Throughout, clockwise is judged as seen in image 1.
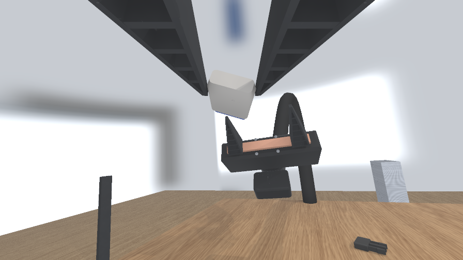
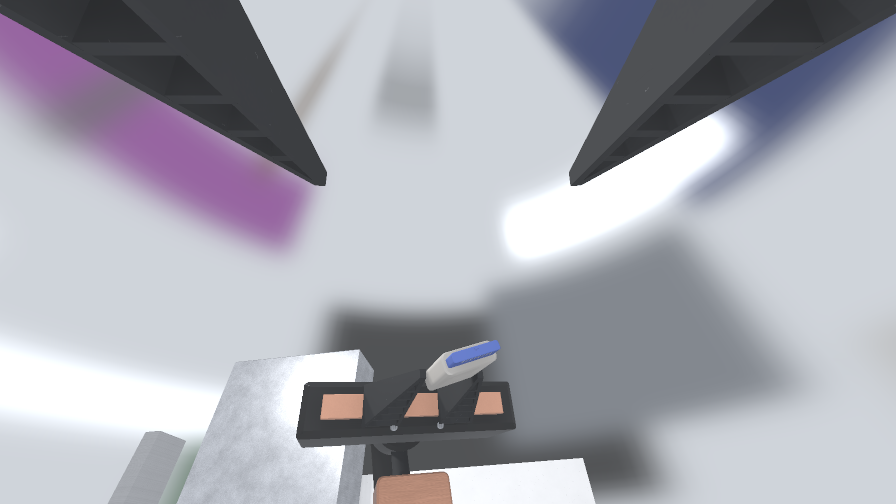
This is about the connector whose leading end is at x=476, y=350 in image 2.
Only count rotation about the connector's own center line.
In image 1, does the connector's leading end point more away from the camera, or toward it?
Away
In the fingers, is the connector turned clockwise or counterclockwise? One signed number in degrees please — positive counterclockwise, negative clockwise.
-17
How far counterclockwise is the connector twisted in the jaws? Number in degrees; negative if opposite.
-17
